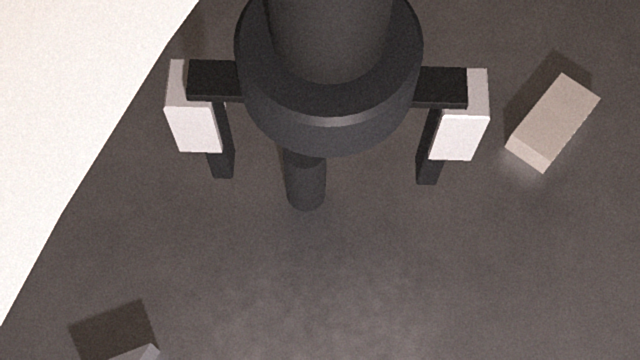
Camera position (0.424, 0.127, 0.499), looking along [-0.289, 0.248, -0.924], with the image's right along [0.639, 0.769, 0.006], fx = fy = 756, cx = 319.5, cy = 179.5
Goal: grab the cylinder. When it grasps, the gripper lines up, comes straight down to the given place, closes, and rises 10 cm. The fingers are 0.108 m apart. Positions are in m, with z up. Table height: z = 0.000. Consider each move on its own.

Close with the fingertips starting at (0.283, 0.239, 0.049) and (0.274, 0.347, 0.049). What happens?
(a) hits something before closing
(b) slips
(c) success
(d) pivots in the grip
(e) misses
a

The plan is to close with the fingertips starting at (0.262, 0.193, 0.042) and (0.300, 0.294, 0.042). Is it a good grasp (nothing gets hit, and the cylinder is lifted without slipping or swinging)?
Yes

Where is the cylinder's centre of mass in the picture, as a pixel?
(305, 172)

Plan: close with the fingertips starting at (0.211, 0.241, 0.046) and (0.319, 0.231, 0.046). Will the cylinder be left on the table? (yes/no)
no

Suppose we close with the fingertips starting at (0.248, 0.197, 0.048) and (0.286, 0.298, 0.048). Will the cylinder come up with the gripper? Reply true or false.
true

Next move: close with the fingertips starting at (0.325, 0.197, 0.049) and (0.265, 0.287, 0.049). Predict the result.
A finger catches its edge, and pushes it aside.

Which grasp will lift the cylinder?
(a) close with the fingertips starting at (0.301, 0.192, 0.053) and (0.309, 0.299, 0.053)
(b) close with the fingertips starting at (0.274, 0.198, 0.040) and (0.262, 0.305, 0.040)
(b)

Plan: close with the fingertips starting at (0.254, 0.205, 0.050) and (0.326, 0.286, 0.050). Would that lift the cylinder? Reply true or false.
false

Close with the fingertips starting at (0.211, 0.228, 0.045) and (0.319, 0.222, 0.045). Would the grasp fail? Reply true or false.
true
